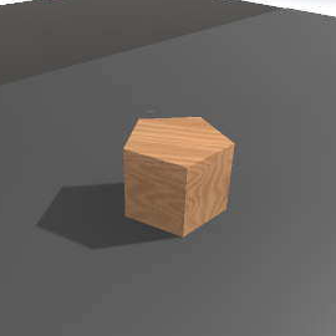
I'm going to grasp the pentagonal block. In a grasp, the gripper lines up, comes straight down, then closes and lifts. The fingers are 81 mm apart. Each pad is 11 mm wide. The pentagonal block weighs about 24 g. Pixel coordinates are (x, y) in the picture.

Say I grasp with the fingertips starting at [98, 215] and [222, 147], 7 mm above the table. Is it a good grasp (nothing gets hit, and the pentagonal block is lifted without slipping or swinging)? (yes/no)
yes
